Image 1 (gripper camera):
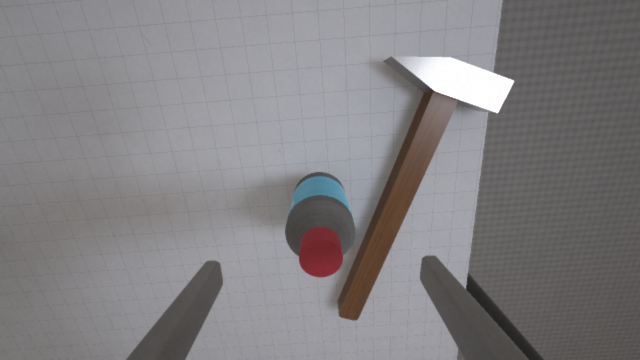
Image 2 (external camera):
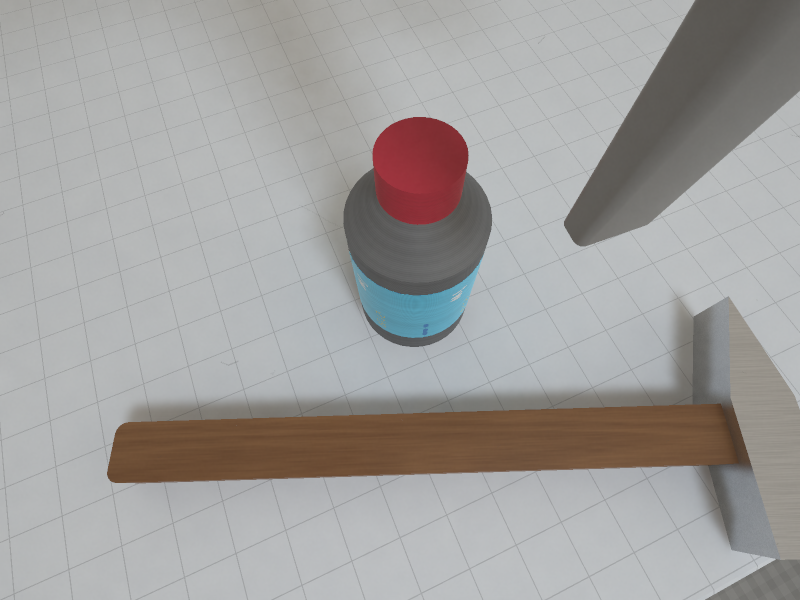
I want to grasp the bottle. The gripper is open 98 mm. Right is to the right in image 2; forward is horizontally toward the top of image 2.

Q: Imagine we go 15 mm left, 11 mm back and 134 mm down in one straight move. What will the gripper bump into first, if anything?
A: The bottle
